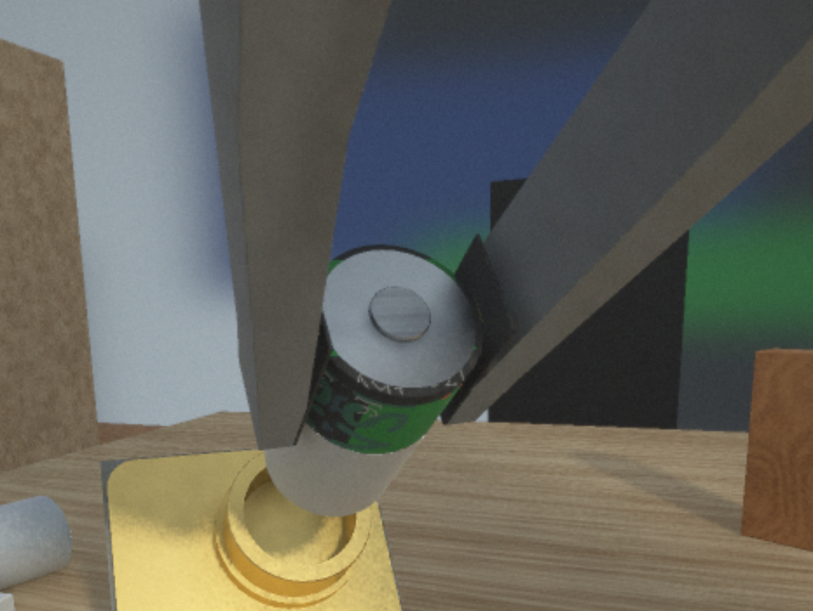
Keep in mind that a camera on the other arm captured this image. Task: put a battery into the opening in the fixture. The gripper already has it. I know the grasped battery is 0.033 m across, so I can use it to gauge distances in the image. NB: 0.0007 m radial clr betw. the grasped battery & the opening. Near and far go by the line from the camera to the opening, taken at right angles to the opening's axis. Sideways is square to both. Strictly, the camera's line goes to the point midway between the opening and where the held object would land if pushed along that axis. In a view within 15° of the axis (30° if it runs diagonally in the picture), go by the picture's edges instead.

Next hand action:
It's lined up and straight, so push it straight in.

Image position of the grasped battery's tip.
[329, 455]

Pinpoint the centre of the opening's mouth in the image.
[300, 510]

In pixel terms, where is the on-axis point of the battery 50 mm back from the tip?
[382, 348]

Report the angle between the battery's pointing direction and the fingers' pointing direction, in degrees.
0.3 degrees

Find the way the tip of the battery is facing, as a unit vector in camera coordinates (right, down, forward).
[-0.21, 0.41, 0.88]

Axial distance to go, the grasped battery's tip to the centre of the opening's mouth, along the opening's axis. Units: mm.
41.1 mm

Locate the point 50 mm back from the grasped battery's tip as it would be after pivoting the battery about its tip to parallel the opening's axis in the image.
[381, 348]

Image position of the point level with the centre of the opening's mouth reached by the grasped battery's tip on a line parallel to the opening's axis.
[301, 512]
